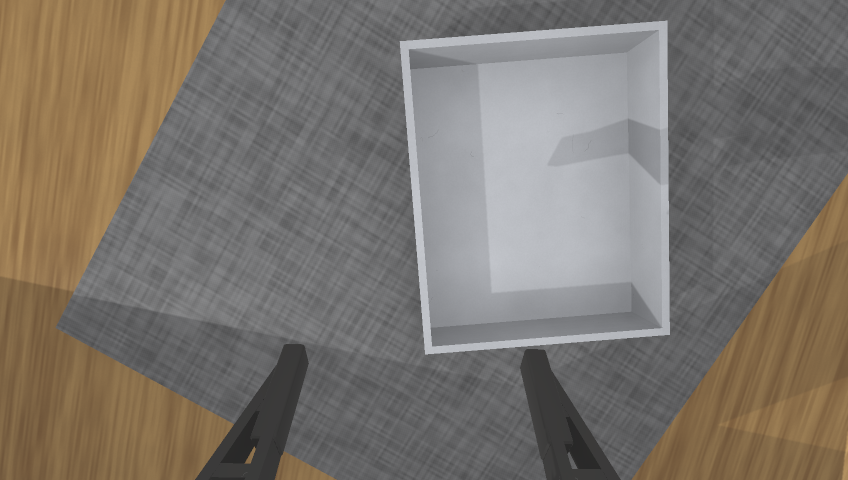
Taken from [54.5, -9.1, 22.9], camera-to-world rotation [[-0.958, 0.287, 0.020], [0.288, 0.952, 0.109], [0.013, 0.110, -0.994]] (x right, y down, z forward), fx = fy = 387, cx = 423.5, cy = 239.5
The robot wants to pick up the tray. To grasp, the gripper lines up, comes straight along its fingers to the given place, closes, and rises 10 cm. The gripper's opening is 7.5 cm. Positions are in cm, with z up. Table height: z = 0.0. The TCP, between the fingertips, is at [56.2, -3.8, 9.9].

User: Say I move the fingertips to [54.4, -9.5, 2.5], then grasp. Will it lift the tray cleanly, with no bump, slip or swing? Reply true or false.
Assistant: true

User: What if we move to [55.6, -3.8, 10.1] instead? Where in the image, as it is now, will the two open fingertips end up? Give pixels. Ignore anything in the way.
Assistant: [323, 351] and [541, 355]

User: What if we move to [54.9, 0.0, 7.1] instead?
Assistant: [383, 400] and [557, 404]

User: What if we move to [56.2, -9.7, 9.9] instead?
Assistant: [250, 190] and [476, 196]

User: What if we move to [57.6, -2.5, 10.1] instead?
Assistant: [280, 401] and [496, 405]

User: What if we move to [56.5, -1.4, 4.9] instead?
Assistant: [346, 359] and [501, 362]

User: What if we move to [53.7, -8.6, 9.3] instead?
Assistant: [336, 200] and [549, 206]
